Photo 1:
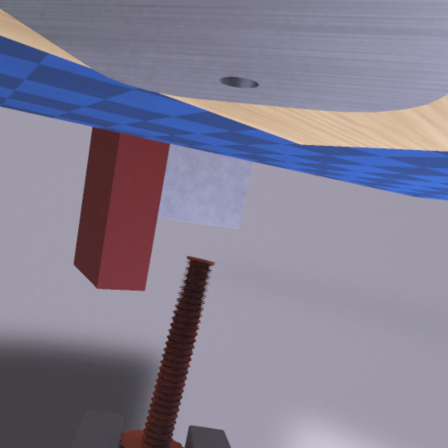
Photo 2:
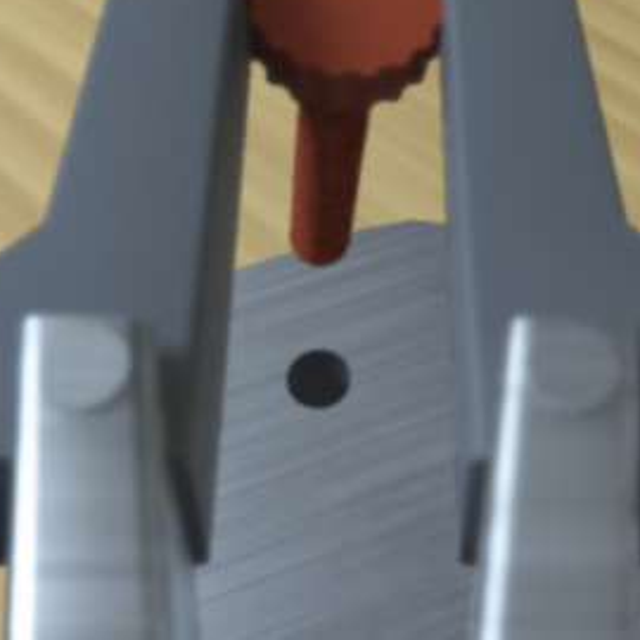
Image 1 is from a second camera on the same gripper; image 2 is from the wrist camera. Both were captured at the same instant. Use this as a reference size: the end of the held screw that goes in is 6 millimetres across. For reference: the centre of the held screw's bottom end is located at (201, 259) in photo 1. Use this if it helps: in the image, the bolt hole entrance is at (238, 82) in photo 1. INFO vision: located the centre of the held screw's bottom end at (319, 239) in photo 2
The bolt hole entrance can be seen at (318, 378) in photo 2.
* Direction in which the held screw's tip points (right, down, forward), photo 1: [0.24, -0.97, 0.00]

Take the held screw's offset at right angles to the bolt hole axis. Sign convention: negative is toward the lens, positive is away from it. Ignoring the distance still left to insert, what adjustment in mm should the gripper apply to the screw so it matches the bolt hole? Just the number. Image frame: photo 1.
4

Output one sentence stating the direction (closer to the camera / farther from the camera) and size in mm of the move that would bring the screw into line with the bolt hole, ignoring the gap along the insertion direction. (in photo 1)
Move it 4 mm farther from the camera.

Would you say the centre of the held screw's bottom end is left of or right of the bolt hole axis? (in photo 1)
Left

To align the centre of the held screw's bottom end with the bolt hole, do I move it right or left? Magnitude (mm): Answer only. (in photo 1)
Right, 1 mm
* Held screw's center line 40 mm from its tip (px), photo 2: (344, 12)
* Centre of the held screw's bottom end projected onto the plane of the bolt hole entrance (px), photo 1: (236, 76)

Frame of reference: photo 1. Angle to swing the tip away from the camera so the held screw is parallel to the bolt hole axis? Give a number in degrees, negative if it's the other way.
-10.6

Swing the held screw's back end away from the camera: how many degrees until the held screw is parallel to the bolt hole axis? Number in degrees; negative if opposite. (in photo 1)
10.6

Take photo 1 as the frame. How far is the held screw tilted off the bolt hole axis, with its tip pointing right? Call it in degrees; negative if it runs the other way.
2.9

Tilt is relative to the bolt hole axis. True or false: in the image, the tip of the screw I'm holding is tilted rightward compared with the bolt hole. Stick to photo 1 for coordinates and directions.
True
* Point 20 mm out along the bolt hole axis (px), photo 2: (312, 285)
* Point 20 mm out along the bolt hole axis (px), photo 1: (218, 187)
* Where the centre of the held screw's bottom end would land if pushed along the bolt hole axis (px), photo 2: (329, 409)
